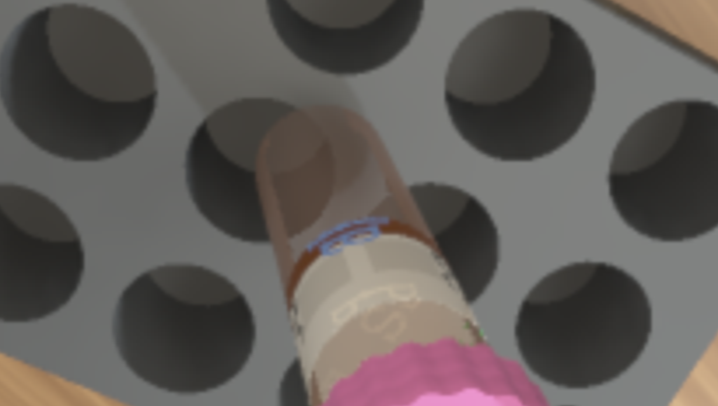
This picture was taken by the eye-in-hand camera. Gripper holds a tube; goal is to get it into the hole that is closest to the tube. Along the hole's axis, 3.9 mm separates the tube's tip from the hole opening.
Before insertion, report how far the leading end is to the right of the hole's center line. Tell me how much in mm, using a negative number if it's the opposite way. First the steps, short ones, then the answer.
Leading end at [321, 167], hole at [260, 172]
Gap along the axis ≈ 3.9 mm
Pushed straight in, it lands at [321, 161]
Its miss has a component of 60.4 px to the right
Scale that way ≈ 5.46 px/mm
Offset = 60.4 / 5.46 = 11.1 mm
Final answer: 11.1

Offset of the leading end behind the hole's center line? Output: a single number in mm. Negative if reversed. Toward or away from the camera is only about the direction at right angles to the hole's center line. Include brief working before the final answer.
Leading end at [321, 167], hole at [260, 172]
Gap along the axis ≈ 3.9 mm
Pushed straight in, it lands at [321, 161]
Its miss has a component of 14.4 px toward the viewer
Scale that way ≈ 5.3 px/mm
Offset = 14.4 / 5.3 = 2.7 mm
Final answer: -2.7

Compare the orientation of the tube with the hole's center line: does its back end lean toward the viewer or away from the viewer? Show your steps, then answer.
Leading end at [321, 167]
50 mm back along its center line: [367, 290]
If it were straight, that would be at [324, 264]
The difference has a component of 24.5 px away from the viewer
At about 6.41 px/mm, that's 24.5 / 6.41 = 3.8 mm
Its back end leans asin(3.8 / 50) = 4° that way, so its leading end points toward the viewer
Final answer: Away

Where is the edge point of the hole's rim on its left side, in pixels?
[184, 167]

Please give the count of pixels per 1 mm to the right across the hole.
5.5

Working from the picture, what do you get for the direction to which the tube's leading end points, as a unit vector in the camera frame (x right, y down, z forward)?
[-0.19, -0.52, 0.83]

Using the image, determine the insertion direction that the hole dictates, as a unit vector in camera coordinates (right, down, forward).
[-0.07, -0.45, 0.89]

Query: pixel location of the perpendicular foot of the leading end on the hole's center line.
[259, 178]
